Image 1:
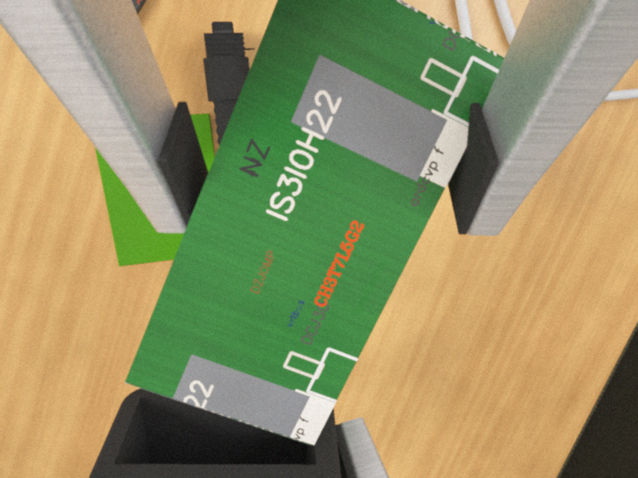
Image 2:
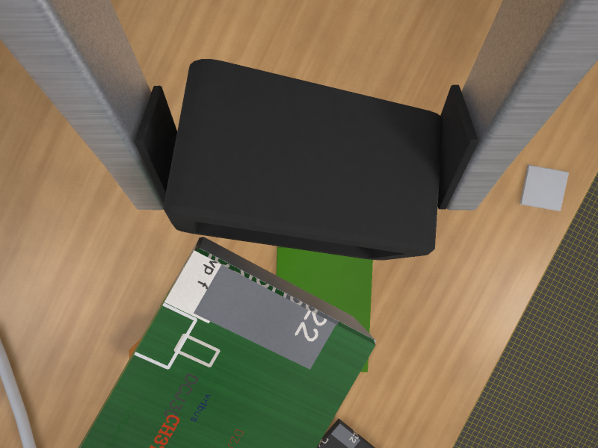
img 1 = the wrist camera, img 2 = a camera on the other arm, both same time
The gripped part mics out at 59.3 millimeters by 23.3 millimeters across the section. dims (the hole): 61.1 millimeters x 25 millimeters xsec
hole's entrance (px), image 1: (223, 429)
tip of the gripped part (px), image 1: (227, 394)
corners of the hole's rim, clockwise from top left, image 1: (140, 397), (312, 400), (316, 464), (113, 464)
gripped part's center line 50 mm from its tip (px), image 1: (289, 258)
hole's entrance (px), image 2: (296, 242)
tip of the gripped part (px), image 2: (285, 286)
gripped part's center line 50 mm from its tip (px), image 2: (204, 426)
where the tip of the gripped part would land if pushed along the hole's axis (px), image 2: (291, 242)
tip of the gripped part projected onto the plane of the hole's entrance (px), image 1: (227, 423)
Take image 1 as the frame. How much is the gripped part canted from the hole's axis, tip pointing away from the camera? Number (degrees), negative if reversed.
-11.4
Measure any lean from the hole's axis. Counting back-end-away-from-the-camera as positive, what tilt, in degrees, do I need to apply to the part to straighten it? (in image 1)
-11.4 degrees
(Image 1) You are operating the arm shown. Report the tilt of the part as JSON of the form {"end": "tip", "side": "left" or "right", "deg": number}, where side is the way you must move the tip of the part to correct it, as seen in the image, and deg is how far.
{"end": "tip", "side": "right", "deg": 22.3}
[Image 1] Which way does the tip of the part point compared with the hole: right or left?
Left
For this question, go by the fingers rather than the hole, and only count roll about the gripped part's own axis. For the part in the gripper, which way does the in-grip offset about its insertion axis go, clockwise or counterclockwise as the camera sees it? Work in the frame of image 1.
counterclockwise
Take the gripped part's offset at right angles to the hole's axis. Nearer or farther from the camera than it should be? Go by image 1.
farther
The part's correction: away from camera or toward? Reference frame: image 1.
Toward the camera.
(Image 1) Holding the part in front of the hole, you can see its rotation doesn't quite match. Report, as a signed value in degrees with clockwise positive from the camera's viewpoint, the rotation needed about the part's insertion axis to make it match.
-2.3 degrees
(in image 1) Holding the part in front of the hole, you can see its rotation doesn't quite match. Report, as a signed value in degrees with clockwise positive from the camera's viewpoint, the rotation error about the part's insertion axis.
+2.3 degrees
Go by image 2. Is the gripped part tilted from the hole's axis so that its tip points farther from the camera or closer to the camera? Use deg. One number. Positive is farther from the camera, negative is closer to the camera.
-10.1
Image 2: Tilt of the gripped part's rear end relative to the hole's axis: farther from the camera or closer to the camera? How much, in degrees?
farther, 10.1 deg
